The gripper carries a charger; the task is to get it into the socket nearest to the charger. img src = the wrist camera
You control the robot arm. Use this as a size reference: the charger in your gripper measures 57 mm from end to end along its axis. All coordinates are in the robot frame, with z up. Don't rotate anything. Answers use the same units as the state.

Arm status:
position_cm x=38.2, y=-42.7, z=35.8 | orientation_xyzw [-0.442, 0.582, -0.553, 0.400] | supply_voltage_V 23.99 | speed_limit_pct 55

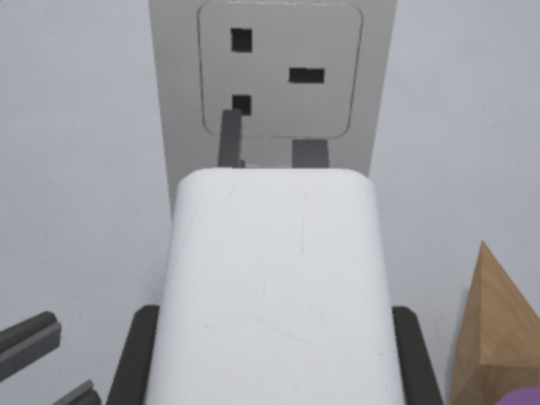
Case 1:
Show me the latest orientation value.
[-0.442, 0.582, -0.553, 0.400]
